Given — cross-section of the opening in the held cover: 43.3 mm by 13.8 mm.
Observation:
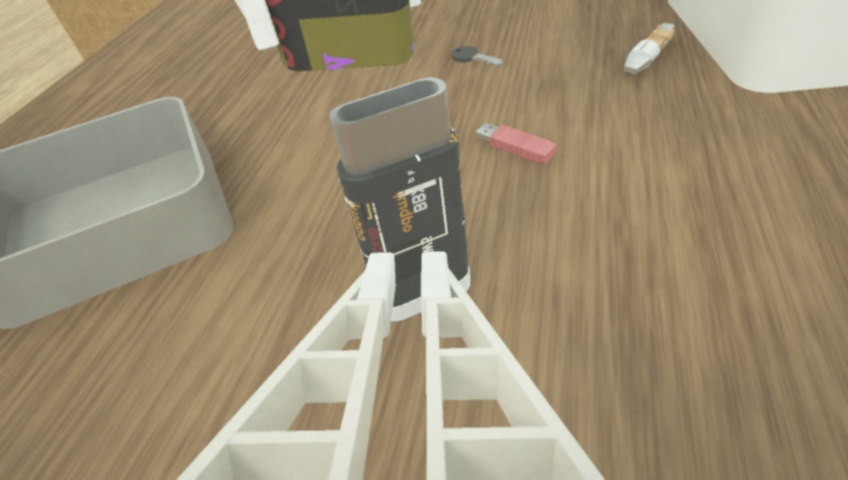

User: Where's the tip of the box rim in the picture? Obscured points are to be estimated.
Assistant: [388, 100]
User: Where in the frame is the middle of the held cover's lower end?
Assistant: [348, 55]
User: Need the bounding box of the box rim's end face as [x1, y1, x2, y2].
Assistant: [329, 77, 445, 124]
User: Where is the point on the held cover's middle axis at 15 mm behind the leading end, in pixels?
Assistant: [339, 13]
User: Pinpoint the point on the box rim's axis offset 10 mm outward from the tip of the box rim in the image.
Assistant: [383, 73]
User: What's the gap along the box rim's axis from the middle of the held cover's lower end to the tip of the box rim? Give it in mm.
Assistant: 12.9 mm
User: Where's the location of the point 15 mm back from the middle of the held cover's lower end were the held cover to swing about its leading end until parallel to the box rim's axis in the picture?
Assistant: [338, 12]
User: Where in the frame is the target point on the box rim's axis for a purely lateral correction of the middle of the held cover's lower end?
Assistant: [382, 65]
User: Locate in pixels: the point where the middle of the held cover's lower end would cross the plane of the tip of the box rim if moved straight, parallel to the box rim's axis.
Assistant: [356, 89]
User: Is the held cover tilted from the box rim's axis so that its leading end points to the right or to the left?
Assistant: left
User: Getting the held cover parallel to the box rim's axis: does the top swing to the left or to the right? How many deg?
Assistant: left, 2°
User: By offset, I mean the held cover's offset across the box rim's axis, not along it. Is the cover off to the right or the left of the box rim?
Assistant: It's off to the left.
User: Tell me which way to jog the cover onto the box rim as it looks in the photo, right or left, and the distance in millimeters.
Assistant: Right, 10.5 millimeters
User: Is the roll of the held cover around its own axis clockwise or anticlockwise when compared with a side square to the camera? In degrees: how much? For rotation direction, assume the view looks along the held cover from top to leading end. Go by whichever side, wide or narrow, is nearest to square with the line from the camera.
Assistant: clockwise, 12°
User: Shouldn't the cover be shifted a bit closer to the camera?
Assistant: Yes
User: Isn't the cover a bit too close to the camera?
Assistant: No
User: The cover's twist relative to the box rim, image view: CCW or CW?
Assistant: CW
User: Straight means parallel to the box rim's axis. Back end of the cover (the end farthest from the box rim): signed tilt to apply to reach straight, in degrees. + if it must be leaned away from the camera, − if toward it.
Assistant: 4°
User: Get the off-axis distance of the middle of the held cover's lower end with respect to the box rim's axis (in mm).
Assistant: 15.9 mm
